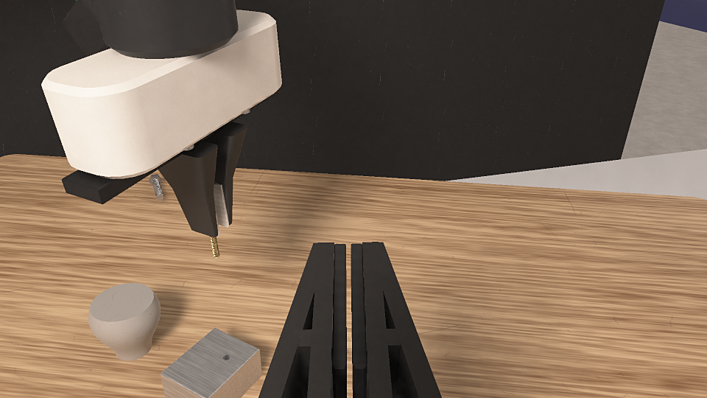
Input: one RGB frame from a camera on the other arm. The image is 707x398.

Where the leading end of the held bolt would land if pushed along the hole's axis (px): [230, 355]
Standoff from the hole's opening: 61.6 mm
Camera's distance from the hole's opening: 29.0 cm
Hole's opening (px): [226, 357]
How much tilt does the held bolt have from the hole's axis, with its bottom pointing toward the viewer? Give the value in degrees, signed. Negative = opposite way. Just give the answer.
-3
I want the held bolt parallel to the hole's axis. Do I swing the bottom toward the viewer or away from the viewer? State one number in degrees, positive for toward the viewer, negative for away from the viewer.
3
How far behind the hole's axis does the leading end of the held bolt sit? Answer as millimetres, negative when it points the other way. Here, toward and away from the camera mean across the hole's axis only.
0.9
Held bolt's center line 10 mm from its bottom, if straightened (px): [214, 237]
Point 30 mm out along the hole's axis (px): [220, 311]
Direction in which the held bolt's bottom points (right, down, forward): [0.02, 0.84, 0.54]
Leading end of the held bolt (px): [216, 255]
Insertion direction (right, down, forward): [-0.01, 0.88, 0.48]
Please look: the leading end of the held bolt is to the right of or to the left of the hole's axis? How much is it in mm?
1.7 mm right
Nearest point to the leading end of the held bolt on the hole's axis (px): [213, 257]
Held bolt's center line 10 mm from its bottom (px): [213, 238]
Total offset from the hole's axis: 1.9 mm
